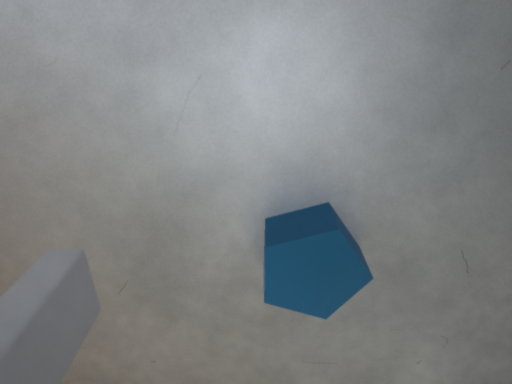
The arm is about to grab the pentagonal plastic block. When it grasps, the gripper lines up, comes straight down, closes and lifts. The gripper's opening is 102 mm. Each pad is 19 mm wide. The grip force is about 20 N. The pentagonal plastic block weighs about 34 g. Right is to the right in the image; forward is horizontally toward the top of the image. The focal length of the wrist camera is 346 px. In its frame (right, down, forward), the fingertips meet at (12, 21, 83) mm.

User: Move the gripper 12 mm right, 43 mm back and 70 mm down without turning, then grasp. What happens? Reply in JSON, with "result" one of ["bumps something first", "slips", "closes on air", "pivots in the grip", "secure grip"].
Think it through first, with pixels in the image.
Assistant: Open fingertips: (201, 252) and (416, 251)
Their height above the table: 7 mm
Way in: clear.
The fingers overlap it by 16 mm from their tips.
Width at the pads: 47 mm
Once gripped, the pads press on it head-on.
Weight: about 34 g
Center of mass: (309, 260), 2 mm horizontally from the middle of where it's gripped
The pads can hold that.
Answer: {"result": "secure grip"}
